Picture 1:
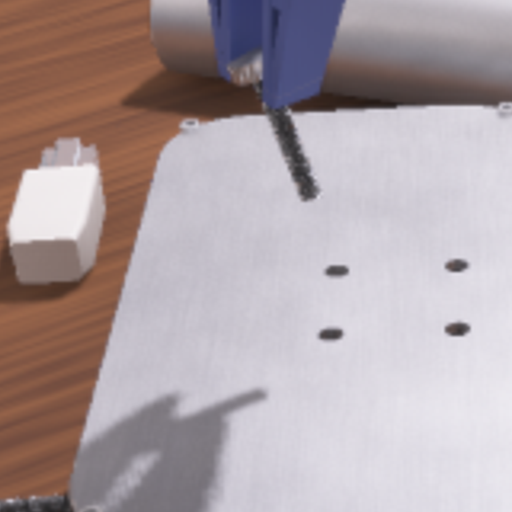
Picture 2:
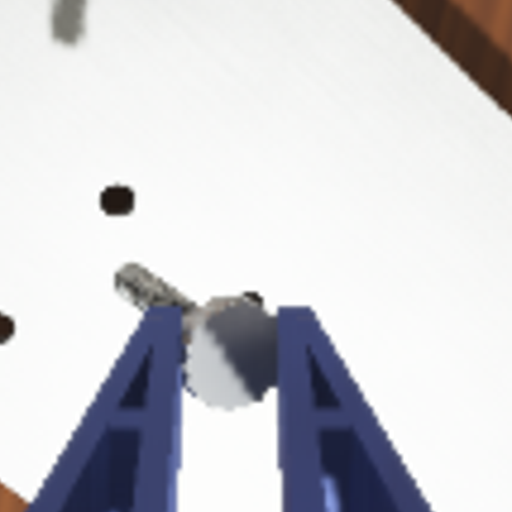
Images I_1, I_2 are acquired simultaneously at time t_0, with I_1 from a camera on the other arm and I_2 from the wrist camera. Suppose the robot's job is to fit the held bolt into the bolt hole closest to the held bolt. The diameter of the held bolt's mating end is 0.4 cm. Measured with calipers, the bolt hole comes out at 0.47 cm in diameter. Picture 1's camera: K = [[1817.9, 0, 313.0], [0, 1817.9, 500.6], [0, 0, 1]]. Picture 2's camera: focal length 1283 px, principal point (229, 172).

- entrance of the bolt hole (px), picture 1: (330, 334)
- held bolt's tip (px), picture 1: (311, 197)
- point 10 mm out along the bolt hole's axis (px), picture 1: (326, 285)
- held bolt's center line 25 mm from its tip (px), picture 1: (255, 58)
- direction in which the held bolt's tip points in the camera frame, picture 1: [0.36, 0.82, 0.44]
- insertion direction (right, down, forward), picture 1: [0.08, 0.80, 0.60]
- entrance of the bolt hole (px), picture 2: (117, 200)
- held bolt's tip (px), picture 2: (128, 280)
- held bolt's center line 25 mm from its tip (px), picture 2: (234, 356)
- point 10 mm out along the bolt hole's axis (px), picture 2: (123, 231)
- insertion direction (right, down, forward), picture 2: [-0.15, -0.33, 0.93]
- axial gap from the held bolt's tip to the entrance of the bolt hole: 28 mm
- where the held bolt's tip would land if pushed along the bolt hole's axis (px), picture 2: (111, 185)
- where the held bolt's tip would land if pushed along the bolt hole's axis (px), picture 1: (325, 340)
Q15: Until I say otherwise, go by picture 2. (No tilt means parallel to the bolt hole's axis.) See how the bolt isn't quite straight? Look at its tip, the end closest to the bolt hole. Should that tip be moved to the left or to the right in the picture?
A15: Right
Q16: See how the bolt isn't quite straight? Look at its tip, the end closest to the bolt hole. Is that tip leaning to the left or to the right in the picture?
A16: Left
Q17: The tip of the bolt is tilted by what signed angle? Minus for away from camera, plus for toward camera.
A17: -5°
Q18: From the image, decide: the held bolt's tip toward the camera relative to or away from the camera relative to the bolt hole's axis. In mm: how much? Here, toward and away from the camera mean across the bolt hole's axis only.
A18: toward, 2 mm
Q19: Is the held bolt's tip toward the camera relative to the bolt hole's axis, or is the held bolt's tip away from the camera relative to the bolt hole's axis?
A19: toward
